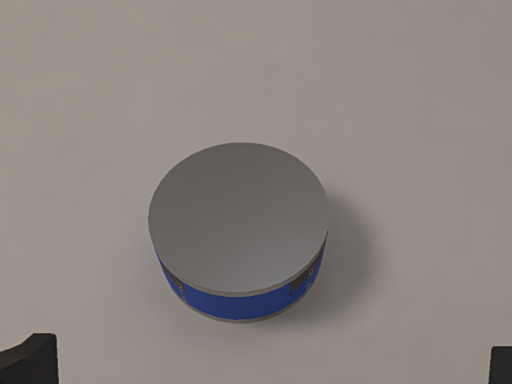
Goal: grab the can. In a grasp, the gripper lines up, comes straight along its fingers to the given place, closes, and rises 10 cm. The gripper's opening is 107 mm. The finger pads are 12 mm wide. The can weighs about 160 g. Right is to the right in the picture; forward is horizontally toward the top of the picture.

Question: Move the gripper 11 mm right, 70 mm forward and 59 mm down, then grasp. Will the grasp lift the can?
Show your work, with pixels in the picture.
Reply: Open fingertips: [171, 241] and [414, 246]
Their height above the table: 36 mm
Way in: a finger hits the can at [161, 259].
Answer: No.

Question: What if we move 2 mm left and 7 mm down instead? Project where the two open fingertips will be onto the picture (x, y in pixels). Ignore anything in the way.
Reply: [59, 369] and [468, 382]
